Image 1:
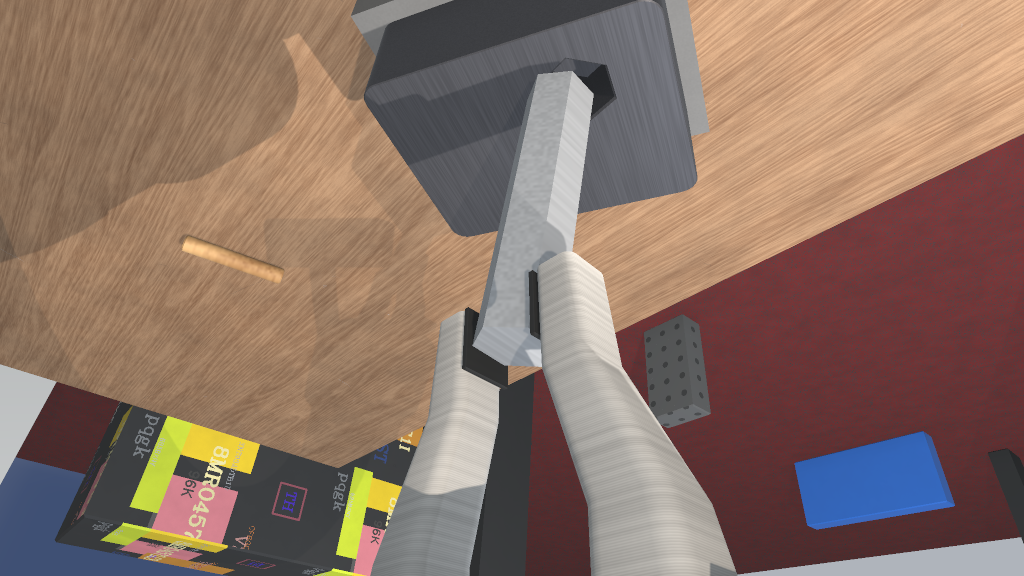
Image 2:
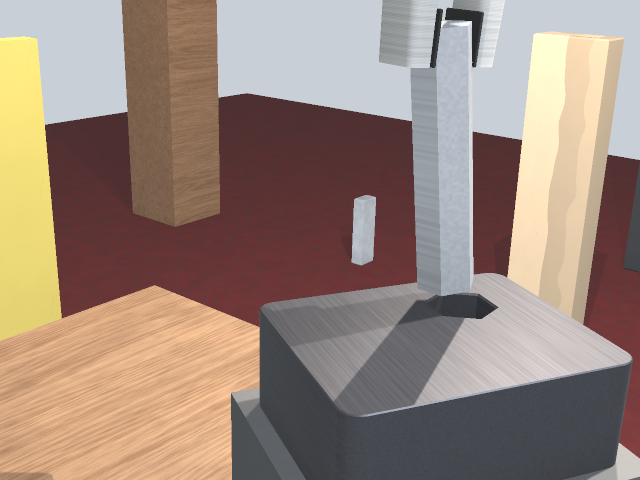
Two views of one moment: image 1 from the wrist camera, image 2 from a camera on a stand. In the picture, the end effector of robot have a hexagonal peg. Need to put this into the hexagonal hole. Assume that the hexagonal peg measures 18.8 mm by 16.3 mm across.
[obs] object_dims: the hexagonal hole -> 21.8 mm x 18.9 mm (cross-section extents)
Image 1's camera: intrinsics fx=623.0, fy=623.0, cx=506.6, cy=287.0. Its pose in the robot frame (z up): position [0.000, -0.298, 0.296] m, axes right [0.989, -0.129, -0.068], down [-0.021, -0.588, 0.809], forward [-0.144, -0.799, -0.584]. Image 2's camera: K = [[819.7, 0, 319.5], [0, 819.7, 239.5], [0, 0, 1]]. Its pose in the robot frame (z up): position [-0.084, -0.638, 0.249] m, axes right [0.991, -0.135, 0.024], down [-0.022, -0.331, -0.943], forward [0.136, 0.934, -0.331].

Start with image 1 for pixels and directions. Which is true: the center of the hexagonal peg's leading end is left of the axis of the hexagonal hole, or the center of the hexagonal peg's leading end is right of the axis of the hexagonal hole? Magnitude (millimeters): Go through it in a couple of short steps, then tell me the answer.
Tip at x=560, y=97, hexagonal hole at x=577, y=91
Gap along the axis ≈ 6.0 mm
Pushed straight in, it lands at x=560, y=83
Its miss has a component of 17.2 px left
Scale that way ≈ 3.53 px/mm
Offset = 17.2 / 3.53 = 4.9 mm
=> 4.9 mm left
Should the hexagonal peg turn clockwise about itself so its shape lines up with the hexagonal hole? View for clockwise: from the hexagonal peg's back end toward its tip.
Yes
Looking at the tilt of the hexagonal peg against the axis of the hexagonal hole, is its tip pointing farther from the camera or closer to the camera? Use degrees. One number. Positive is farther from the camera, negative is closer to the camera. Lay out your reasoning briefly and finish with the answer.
If it were straight, the hexagonal peg would be seen about 37° from end-on
It's seen about 39° from end-on
Its back end leans 39 - 37 = 2° farther from the camera, so its tip points closer to the camera
=> -2
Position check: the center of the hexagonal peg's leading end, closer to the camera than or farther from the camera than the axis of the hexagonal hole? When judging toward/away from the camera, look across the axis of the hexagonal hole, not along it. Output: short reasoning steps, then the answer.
Image 1: tip at x=560, y=97, hexagonal hole at x=577, y=91
Image 2: tip at x=445, y=283, hexagonal hole at x=461, y=304
Let g be the gap along the axis, d the offset away from image 1's camera, and s the offset to the right in image 1
s ≈ -4.9 mm
In image 1 it looks 1.3 mm out along the axis: 0.6 g + 0.8 d + 0.02 s = 1.3
In image 2 it looks 6.1 mm out along the axis: 0.92 g - 0.38 d + 0.1 s = 6.1
Solving: g = 6.0 mm, d = -2.8 mm
=> Closer
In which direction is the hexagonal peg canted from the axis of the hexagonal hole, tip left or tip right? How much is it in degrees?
6° right
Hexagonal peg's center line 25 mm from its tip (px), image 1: x=548, y=161
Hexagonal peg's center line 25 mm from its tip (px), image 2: x=444, y=208
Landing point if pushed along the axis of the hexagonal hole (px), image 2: x=444, y=301
